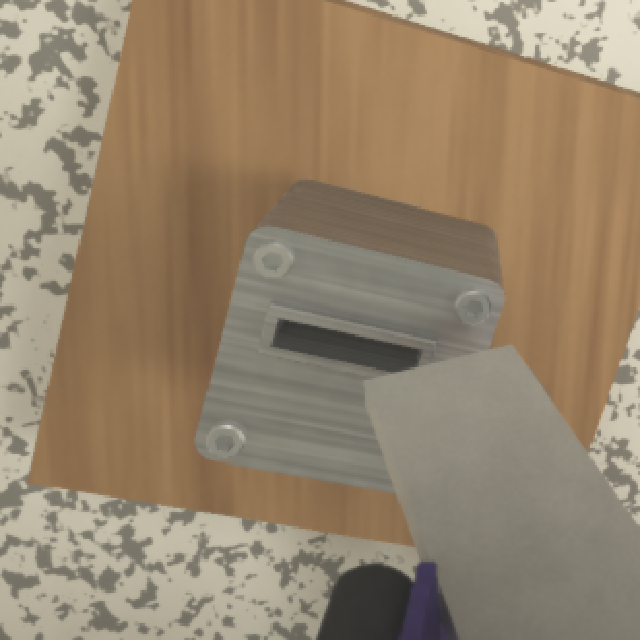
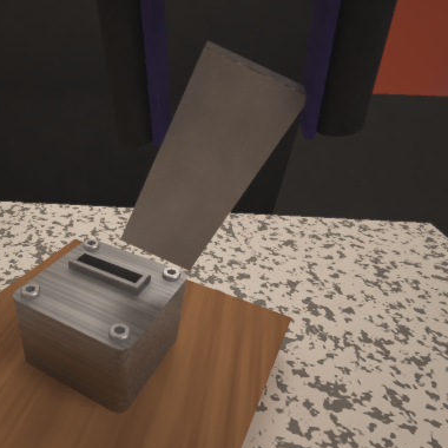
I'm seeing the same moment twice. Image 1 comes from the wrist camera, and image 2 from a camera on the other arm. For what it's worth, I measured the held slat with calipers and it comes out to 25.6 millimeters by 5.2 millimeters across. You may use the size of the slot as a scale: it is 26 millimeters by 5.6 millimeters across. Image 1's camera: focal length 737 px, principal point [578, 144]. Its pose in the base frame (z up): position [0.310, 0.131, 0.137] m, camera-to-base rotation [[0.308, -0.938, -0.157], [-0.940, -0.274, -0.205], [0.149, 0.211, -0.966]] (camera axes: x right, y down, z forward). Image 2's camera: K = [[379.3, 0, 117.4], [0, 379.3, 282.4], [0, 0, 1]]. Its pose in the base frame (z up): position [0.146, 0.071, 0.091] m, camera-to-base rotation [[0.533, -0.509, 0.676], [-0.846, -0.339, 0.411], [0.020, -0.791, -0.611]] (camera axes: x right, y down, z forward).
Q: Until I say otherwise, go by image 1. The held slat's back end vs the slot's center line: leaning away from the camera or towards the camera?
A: Away

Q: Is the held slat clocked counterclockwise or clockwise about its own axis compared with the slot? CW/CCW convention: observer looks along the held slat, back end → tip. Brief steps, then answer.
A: Across its tip, its midline runs from [364, 392] to [511, 355]
Matched to the slot, that would run from [367, 372] to [507, 374]
So it's rolled about 17° counterclockwise
Final answer: Counterclockwise

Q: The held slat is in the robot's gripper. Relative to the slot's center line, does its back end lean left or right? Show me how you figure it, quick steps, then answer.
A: Tip at [441, 373]
50 mm back along its center line: [574, 630]
If it were straight, that would be at [427, 617]
The difference has a component of 155.5 px right
At about 9.01 px/mm, that's 155.5 / 9.01 = 17.3 mm
Its back end leans asin(17.3 / 50) = 20° that way, so its tip points left
Final answer: Right

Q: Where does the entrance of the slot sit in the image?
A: [348, 348]

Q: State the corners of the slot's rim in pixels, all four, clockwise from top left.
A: [278, 318], [423, 350], [414, 377], [270, 346]

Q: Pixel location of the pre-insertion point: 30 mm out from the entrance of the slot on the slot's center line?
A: [315, 449]

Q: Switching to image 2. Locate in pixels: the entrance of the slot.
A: [108, 267]

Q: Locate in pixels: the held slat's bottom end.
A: [156, 250]

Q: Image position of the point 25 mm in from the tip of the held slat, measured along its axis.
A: [187, 194]

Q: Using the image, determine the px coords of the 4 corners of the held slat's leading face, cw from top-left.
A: [124, 230], [191, 261], [189, 271], [119, 240]

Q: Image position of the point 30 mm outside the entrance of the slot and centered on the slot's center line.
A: [109, 190]

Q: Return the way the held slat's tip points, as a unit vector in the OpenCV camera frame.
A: [-0.30, 0.60, 0.74]

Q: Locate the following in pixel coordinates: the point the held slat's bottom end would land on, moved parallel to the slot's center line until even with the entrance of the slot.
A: [153, 275]

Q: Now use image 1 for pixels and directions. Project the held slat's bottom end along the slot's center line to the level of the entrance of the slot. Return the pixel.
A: [443, 344]
